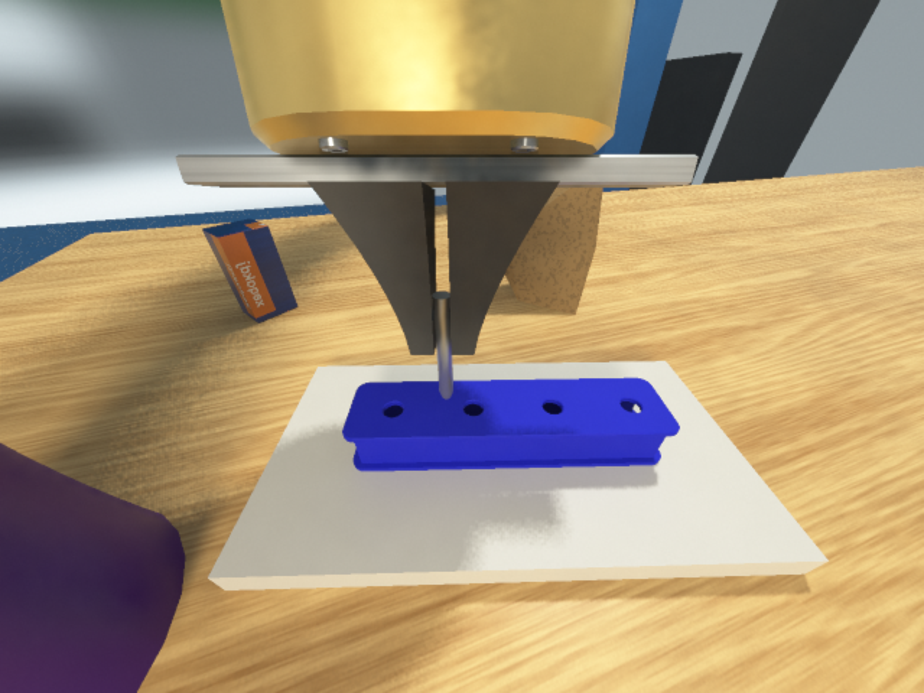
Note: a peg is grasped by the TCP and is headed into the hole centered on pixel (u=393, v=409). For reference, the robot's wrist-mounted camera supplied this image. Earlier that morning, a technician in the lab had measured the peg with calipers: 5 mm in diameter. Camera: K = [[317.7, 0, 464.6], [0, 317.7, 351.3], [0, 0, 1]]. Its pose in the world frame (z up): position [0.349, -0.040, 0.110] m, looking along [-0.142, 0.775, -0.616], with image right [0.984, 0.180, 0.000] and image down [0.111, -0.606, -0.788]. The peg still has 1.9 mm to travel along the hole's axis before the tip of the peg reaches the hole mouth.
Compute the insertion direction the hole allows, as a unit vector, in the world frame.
[0.00, 0.00, -1.00]
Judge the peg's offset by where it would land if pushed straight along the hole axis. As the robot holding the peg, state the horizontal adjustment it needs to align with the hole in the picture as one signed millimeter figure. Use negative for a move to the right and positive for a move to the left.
+18.6 mm
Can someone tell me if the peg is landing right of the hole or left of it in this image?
It's landing right of it.
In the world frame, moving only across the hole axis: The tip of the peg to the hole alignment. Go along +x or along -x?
-x
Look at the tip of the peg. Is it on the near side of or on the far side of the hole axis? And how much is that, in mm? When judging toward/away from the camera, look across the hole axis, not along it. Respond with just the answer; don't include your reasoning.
0.8 mm to the far side
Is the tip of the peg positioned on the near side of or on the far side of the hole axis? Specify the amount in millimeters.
0.8 mm to the far side
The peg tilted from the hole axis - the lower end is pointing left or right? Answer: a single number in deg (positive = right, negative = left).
0
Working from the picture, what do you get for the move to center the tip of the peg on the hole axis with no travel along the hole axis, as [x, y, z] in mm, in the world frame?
[-16.9, -7.7, 0.0]
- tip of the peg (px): [446, 395]
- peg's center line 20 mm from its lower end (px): [444, 350]
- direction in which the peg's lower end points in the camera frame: [0.00, 0.79, 0.62]
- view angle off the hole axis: 43°
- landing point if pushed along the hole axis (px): [446, 399]
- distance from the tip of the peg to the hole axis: 18.6 mm
